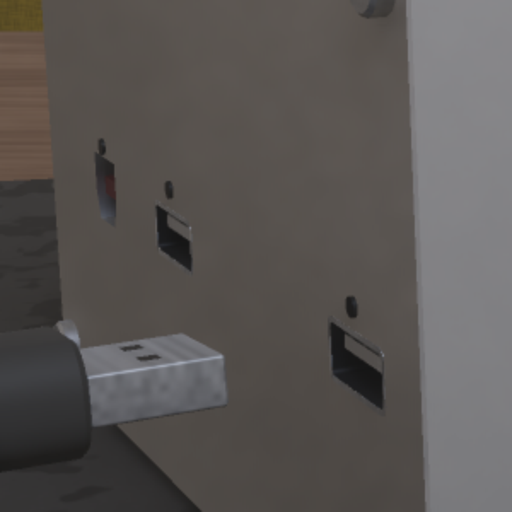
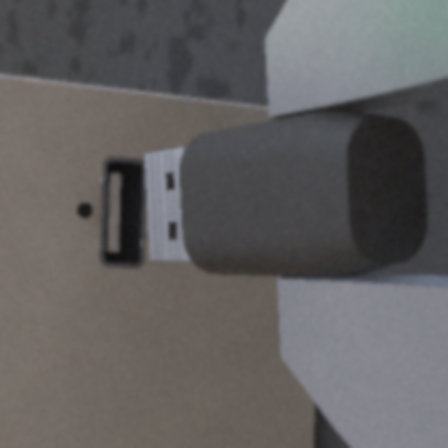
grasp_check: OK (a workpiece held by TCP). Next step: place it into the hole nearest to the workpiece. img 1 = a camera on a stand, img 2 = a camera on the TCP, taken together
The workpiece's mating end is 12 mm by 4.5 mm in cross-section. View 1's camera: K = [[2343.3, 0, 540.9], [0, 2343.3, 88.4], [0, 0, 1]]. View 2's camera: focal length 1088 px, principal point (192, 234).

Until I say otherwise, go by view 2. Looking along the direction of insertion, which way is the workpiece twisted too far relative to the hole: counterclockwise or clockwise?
counterclockwise
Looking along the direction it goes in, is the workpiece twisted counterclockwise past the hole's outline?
Yes.
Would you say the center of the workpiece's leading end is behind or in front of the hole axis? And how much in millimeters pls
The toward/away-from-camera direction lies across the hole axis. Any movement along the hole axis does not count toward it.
in front, 2 mm
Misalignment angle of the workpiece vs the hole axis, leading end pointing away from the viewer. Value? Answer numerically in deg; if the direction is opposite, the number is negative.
0.0
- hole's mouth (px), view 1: (356, 364)
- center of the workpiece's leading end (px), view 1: (206, 368)
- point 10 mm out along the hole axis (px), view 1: (249, 382)
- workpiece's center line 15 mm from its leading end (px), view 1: (34, 396)
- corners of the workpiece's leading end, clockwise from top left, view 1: (183, 332), (225, 354), (229, 406), (187, 382)
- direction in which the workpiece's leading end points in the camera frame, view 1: [0.90, -0.10, 0.42]
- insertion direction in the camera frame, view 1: [0.90, -0.10, 0.42]
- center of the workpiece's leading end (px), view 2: (164, 207)
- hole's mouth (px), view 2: (123, 212)
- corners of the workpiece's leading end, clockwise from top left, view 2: (143, 153), (178, 153), (184, 259), (149, 261)
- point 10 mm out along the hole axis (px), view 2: (162, 210)
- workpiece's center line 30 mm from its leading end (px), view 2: (327, 194)
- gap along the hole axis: 14 mm
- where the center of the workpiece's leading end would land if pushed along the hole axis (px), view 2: (110, 211)
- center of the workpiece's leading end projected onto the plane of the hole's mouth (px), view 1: (355, 344)
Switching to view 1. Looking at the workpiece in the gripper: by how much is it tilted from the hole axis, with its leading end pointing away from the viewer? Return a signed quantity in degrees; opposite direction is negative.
0.0
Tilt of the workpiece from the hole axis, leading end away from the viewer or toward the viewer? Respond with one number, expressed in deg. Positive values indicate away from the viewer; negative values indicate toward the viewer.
0.0
